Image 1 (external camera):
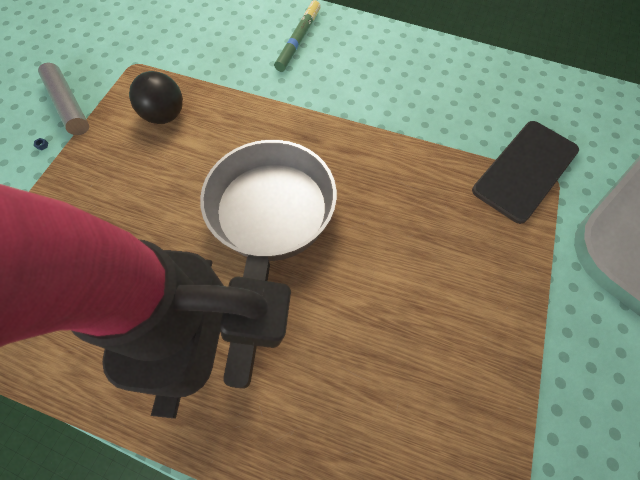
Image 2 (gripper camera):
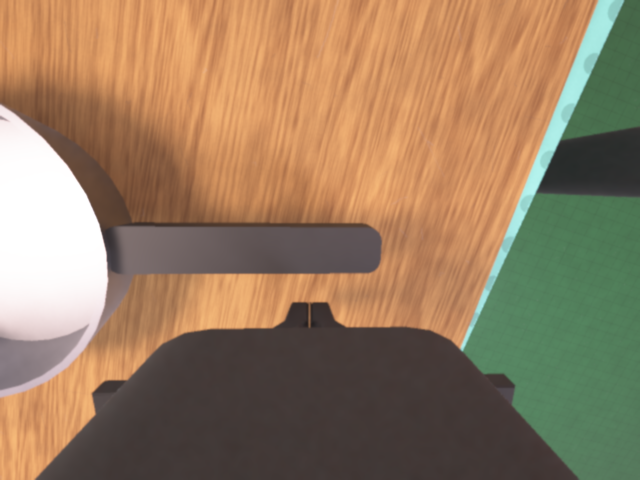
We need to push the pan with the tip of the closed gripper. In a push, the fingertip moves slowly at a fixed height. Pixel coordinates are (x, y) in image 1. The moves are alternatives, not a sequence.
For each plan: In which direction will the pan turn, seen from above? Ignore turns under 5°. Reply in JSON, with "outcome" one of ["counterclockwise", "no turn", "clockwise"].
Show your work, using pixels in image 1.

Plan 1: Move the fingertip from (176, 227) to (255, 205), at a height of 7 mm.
Center of mass: (269, 212)
Looking along the push, its line passes 16 mm left of the center of mass.
Pushing on the left turns it clockwise.
Answer: {"outcome": "clockwise"}

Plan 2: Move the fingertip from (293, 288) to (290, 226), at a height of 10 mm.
Center of mass: (269, 212)
Looking along the push, its line passes 22 mm right of the center of mass.
Pushing on the right turns it counterclockwise.
Answer: {"outcome": "counterclockwise"}

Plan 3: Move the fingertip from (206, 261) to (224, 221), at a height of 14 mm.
Center of mass: (269, 212)
Looking along the push, its line passes 43 mm left of the center of mass.
Pushing on the left turns it clockwise.
Answer: {"outcome": "clockwise"}

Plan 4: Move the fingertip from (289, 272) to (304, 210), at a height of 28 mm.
Center of mass: (269, 212)
Looking along the push, its line passes 40 mm right of the center of mass.
Pushing on the right turns it counterclockwise.
Answer: {"outcome": "counterclockwise"}

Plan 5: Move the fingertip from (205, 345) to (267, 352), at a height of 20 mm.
Center of mass: (269, 212)
Looking along the push, its line passes 151 mm right of the center of mass.
Pushing on the right turns it counterclockwise.
Answer: {"outcome": "counterclockwise"}

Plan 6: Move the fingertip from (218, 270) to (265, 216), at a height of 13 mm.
Center of mass: (269, 212)
The line of the push goes through the center of mass.
That leaves almost no lever to turn it.
Answer: {"outcome": "no turn"}
